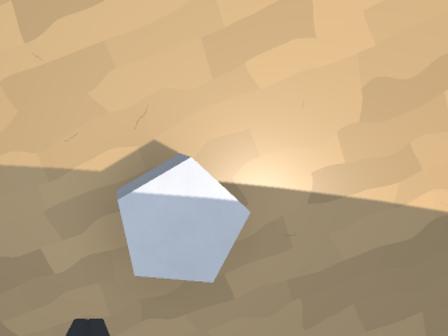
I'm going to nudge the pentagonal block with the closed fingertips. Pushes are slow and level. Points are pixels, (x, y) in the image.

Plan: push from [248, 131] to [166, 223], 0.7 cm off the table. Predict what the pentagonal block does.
It slides along with almost no turn.
